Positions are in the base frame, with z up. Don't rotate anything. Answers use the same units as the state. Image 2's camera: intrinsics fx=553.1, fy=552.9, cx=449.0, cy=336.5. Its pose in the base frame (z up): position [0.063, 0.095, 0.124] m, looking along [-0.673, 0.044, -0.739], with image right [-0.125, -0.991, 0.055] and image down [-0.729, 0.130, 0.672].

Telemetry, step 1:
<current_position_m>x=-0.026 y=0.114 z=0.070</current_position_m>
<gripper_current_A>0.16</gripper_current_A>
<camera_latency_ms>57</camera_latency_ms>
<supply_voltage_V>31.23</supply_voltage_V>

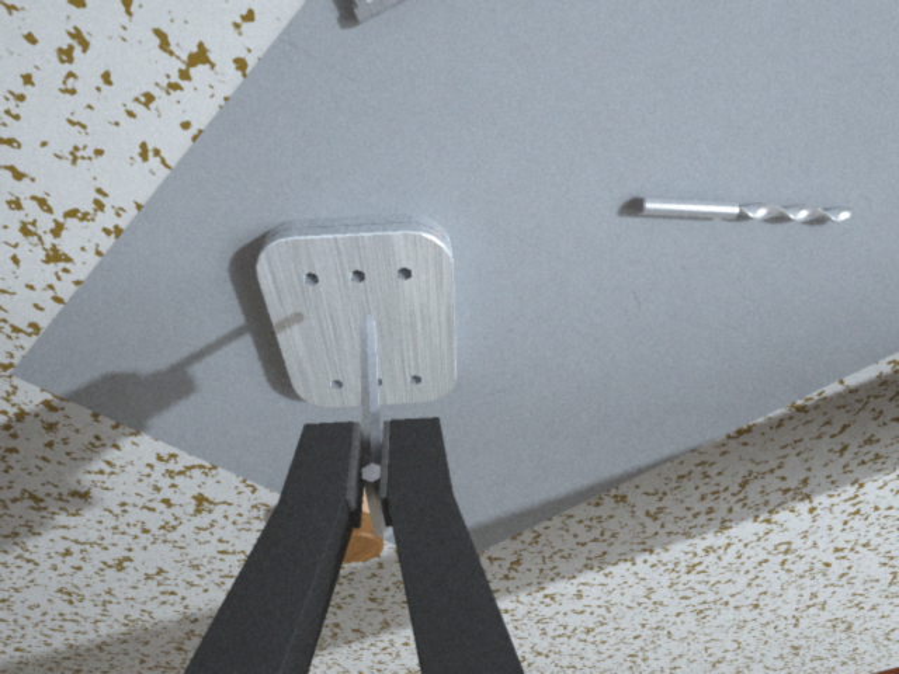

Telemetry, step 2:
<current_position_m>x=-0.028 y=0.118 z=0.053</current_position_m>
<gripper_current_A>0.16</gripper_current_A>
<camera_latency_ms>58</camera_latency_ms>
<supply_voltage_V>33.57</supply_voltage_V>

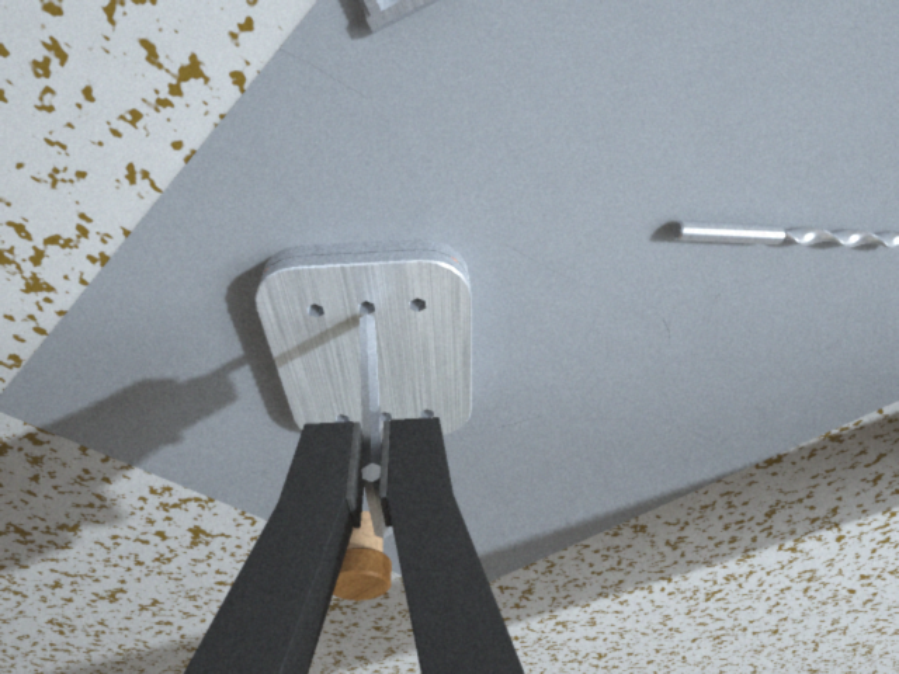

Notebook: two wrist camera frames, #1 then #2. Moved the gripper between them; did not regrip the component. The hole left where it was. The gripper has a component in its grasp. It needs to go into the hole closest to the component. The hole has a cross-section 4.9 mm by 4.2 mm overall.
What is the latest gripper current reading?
0.16 A
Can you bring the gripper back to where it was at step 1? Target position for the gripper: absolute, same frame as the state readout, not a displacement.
x=-0.026 y=0.114 z=0.070
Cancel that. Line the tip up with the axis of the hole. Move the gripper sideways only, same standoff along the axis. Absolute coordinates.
x=-0.026 y=0.118 z=0.053
